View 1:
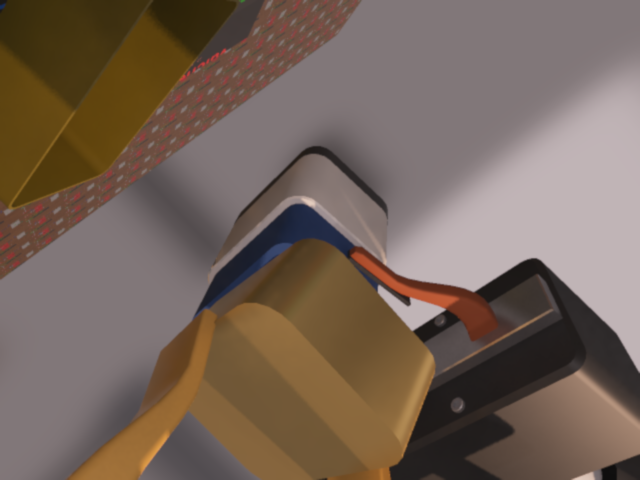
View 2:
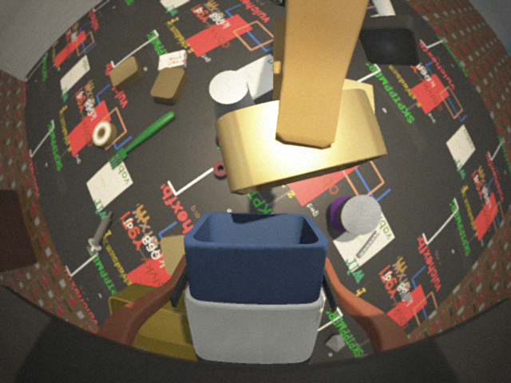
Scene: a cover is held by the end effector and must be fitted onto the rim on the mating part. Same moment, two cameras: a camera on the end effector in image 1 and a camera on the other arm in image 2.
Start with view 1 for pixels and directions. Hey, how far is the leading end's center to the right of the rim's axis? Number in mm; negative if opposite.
9.6

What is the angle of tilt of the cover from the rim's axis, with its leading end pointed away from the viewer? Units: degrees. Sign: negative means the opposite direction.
-7

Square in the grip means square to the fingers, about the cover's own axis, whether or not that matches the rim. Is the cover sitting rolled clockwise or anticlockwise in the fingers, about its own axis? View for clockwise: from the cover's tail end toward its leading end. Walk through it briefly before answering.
Across its leading end, its midline runs from [252, 274] to [368, 399]
Square in the fingers, that would run from [255, 272] to [365, 400]
So it's rolled about 3° anticlockwise
So: Anticlockwise

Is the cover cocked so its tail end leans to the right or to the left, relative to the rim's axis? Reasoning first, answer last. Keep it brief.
Leading end at [311, 338]
20 mm back along its center line: [272, 396]
If it were straight, that would be at [299, 400]
The difference has a component of 27.3 px to the left
At about 4.38 px/mm, that's 27.3 / 4.38 = 6.2 mm
Its tail end leans asin(6.2 / 20) = 18° that way, so its leading end points to the right
So: Left

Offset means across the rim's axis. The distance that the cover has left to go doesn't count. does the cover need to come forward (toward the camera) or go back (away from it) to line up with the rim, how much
back, 16.4 mm

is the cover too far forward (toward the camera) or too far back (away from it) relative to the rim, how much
too far forward, 16.4 mm

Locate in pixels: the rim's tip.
[280, 322]

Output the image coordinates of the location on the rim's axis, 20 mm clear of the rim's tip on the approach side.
[267, 370]

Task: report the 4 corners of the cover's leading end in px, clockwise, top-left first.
[203, 311], [318, 225], [451, 373], [307, 419]

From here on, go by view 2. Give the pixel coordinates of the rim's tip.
[256, 226]

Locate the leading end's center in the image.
[305, 177]

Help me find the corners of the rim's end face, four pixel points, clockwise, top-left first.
[206, 211], [307, 213], [332, 246], [178, 242]

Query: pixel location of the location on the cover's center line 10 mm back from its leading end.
[299, 153]

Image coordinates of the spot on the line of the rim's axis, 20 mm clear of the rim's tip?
[257, 176]

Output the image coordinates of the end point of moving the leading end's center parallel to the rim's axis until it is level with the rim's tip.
[302, 226]

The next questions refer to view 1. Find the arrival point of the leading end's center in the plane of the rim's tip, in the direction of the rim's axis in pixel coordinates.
[321, 290]

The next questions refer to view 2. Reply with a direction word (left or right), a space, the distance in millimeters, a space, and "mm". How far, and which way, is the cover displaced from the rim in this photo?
right 18.9 mm

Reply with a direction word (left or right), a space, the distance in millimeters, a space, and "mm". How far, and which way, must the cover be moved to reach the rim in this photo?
left 18.9 mm
